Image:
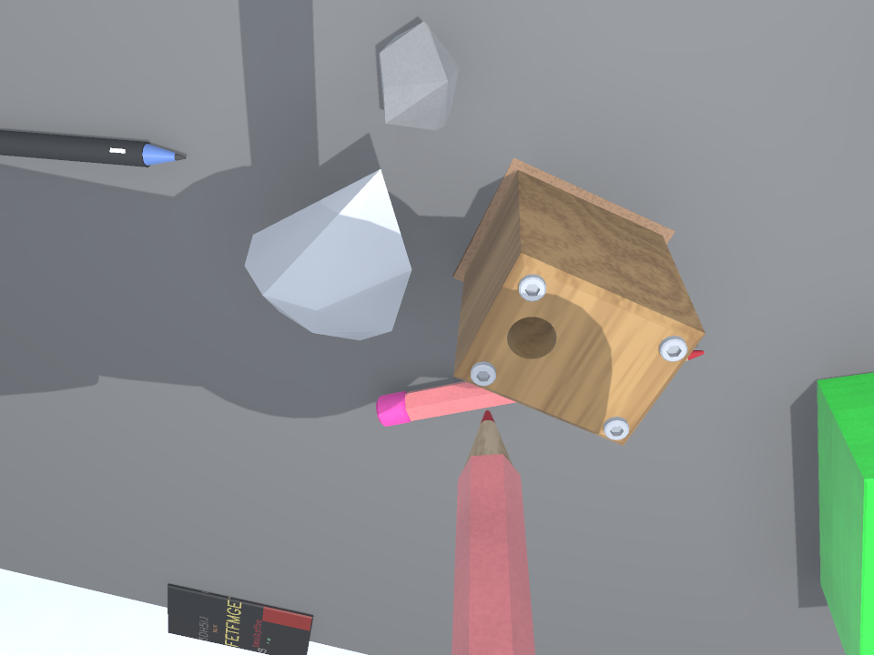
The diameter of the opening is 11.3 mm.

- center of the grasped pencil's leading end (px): (487, 412)
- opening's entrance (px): (531, 338)
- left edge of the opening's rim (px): (507, 338)
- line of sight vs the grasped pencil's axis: 33°
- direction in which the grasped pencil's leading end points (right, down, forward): [0.05, -0.45, 0.89]
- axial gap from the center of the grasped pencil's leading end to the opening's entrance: 30.0 mm
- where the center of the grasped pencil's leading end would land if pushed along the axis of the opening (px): (490, 335)

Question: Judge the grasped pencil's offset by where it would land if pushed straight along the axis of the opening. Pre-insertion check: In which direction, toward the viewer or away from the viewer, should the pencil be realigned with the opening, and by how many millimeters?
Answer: Away from the viewer, 0.9 mm

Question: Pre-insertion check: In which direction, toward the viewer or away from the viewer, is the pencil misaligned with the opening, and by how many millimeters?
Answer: Toward the viewer, 0.9 mm

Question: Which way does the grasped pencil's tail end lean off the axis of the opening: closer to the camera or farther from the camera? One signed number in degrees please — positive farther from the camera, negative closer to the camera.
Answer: -3

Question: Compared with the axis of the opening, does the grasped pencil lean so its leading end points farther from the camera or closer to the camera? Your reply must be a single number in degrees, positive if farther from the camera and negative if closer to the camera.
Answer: 3

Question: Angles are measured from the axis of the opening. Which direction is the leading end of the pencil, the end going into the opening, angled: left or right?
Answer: left

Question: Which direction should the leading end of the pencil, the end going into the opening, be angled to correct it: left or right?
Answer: right
